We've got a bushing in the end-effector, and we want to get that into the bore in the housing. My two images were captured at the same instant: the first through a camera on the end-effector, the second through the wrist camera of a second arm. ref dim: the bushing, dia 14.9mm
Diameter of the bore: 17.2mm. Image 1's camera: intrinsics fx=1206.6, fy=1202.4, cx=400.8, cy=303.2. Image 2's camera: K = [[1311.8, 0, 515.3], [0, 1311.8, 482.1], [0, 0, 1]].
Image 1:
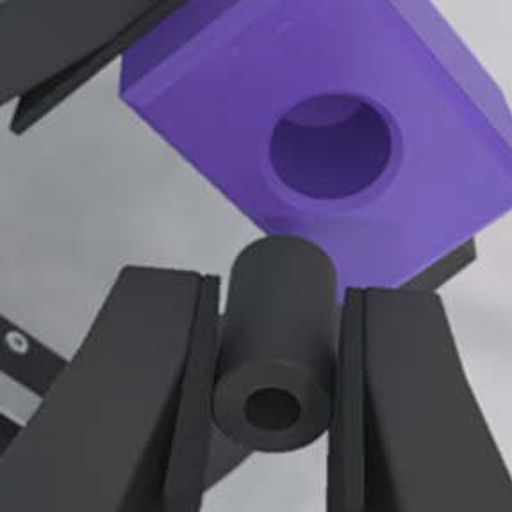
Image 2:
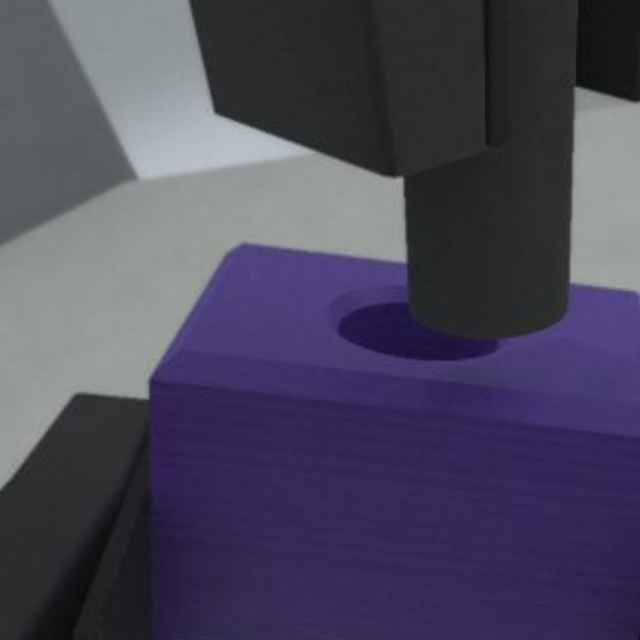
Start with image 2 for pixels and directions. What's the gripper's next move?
Swing the bushing's rear end 7° right and 3° farther from the camera, pivoting on its leading end. Shift the bushing 6.6 mm left and 15.2 mm farther from the camera. Then guide it straight in.
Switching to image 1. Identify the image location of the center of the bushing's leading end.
[283, 279]
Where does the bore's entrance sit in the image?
[331, 154]
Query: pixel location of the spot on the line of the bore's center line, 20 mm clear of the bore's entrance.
[347, 236]
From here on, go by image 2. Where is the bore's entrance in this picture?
[420, 320]
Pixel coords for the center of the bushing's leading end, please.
[488, 303]
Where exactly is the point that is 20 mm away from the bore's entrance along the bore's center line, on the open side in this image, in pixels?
[438, 133]
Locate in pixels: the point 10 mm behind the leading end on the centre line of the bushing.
[488, 200]
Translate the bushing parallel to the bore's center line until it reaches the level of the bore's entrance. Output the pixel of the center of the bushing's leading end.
[478, 389]
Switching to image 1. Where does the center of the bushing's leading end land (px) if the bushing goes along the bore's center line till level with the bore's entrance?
[279, 243]
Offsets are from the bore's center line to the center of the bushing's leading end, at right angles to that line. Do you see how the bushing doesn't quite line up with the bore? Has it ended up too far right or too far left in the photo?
It's ended up too far left.
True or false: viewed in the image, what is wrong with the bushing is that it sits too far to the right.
False
